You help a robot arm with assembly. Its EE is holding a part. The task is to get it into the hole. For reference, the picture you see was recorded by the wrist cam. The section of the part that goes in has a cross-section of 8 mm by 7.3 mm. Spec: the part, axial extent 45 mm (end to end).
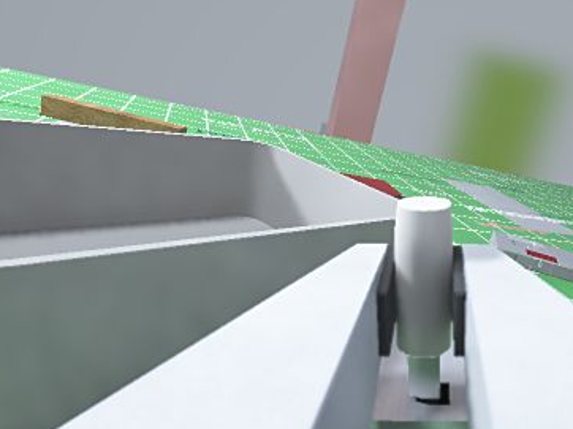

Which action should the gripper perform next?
Move the part 2.0 mm right. Then push it straight in.
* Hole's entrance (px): (432, 393)
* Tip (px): (424, 388)
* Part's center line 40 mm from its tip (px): (424, 226)
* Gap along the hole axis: 1.1 mm
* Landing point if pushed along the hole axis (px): (424, 392)
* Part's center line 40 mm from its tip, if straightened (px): (423, 226)
